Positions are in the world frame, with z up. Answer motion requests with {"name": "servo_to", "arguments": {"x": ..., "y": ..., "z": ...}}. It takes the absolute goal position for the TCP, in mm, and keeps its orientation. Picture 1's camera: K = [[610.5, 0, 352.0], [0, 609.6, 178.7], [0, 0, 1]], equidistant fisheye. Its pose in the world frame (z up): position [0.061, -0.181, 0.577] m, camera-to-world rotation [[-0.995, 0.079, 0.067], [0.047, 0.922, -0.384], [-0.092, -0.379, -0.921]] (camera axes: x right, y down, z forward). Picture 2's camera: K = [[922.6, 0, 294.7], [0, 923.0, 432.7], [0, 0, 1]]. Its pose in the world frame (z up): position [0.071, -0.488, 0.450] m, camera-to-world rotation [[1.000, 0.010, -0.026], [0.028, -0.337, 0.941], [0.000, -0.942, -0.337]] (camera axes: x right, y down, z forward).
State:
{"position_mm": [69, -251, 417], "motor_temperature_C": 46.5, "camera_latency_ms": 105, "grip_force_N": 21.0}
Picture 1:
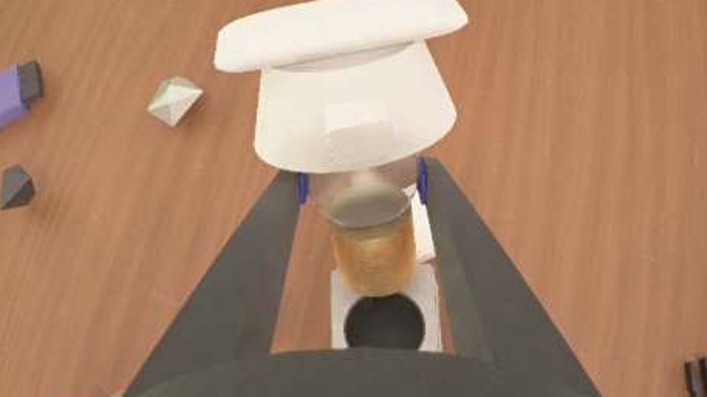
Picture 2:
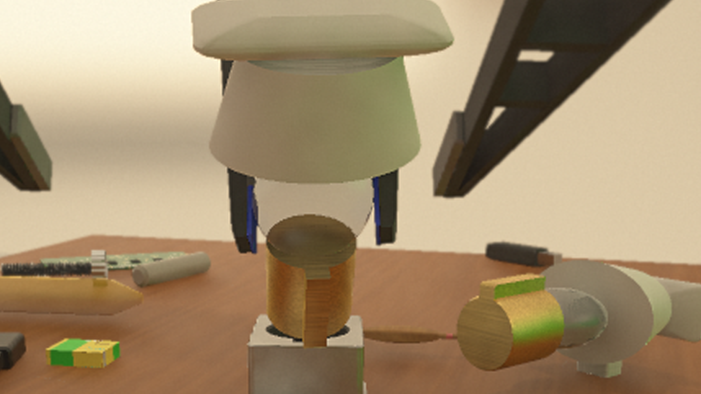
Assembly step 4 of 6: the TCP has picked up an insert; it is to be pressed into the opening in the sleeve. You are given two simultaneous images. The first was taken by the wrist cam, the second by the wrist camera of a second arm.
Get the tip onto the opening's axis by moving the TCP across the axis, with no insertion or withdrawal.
{"name": "servo_to", "arguments": {"x": 69, "y": -233, "z": 417}}
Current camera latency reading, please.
105 ms
